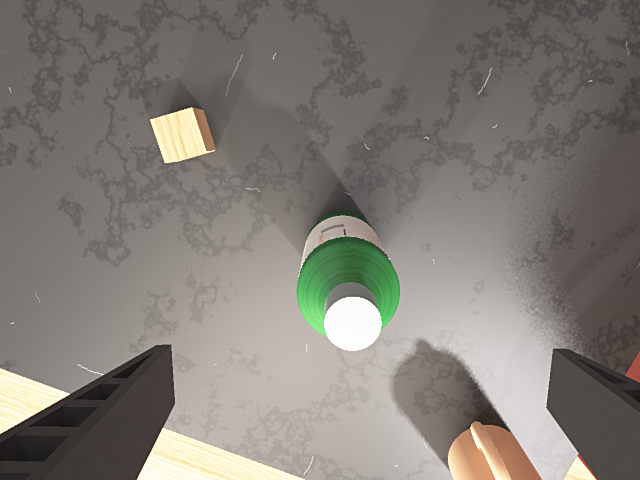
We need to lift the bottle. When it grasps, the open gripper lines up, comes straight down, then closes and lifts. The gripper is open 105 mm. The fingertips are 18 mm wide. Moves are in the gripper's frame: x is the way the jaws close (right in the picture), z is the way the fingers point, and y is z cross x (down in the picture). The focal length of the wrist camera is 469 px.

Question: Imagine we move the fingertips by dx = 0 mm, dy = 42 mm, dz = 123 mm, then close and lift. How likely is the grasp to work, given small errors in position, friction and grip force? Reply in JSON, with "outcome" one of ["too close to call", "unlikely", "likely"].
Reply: {"outcome": "too close to call"}

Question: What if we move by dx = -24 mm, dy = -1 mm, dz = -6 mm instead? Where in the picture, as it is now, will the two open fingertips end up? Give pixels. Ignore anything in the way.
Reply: [76, 380] and [468, 384]

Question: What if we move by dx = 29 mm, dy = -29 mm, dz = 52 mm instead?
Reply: [288, 236] and [569, 238]
